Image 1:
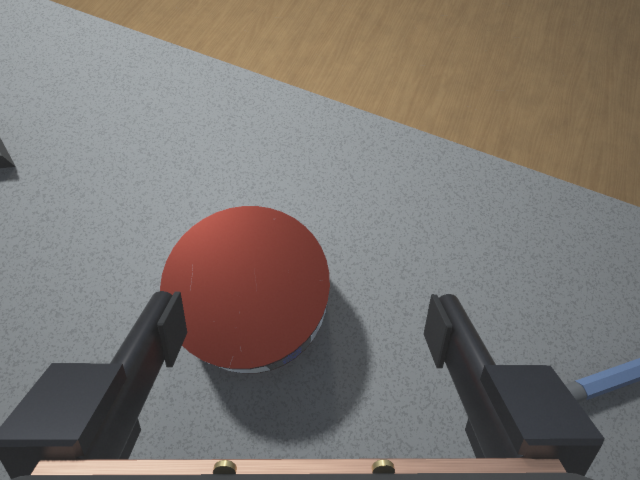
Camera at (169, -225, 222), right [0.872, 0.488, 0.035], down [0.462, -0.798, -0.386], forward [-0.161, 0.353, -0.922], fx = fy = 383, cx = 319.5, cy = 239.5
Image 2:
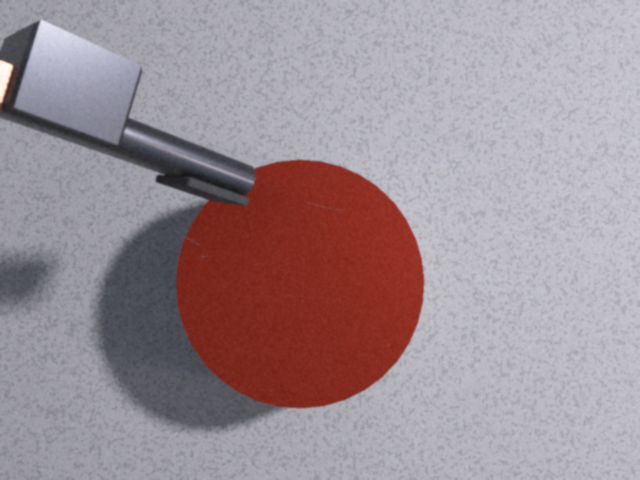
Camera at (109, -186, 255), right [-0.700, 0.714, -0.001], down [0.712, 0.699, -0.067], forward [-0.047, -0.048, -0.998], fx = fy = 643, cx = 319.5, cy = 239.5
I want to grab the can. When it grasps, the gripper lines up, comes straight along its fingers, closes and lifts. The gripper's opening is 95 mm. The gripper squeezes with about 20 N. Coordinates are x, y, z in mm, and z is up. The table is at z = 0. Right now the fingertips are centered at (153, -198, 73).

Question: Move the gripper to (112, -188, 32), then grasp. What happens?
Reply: It's held firmly, and lifts cleanly.
